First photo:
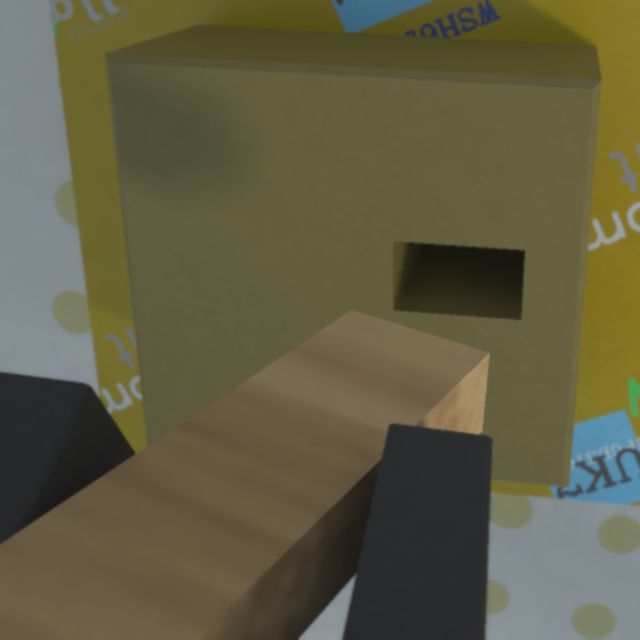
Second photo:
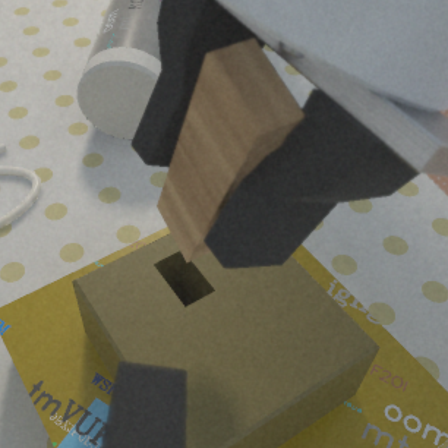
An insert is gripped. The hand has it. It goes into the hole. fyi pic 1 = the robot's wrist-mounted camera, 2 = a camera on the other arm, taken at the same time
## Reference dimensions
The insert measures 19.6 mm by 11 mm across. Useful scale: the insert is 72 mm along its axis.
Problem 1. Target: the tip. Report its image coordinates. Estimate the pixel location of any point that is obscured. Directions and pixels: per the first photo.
(419, 366)
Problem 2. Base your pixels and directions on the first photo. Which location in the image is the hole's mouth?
(457, 280)
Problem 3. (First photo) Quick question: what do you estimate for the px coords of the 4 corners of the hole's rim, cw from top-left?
(392, 241), (525, 250), (521, 320), (392, 310)
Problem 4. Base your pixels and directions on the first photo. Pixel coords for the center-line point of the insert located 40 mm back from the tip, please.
(192, 563)
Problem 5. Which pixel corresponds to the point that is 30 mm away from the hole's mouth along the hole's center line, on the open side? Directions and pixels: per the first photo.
(427, 377)
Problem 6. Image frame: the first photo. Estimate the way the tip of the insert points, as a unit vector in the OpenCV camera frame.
[0.42, -0.28, 0.86]
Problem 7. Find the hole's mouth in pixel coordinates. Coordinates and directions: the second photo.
(183, 277)
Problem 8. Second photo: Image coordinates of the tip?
(187, 228)
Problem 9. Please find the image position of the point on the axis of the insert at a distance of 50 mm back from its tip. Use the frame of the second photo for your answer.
(228, 141)
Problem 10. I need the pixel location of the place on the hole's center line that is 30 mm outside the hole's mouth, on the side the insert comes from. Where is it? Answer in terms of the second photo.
(183, 218)
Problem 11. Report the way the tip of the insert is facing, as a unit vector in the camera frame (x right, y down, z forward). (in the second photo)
[-0.16, 0.39, 0.91]
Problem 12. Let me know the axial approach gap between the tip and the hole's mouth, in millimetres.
26.8 mm
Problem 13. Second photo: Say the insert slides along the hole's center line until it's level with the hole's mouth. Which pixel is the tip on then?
(186, 280)
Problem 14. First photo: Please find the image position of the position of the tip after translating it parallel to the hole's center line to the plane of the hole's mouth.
(448, 281)
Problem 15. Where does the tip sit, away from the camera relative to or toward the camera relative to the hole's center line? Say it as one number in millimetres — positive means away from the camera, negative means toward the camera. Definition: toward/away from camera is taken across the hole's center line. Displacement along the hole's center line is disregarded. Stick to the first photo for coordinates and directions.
0.7
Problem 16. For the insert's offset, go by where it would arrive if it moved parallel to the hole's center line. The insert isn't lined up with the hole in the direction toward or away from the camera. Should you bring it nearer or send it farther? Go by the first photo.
Nearer
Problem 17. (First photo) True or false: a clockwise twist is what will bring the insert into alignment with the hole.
False
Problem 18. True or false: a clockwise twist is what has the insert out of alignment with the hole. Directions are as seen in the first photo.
True
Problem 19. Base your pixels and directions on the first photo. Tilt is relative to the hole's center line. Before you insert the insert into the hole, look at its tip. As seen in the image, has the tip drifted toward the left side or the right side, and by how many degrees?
The right side, 19 degrees
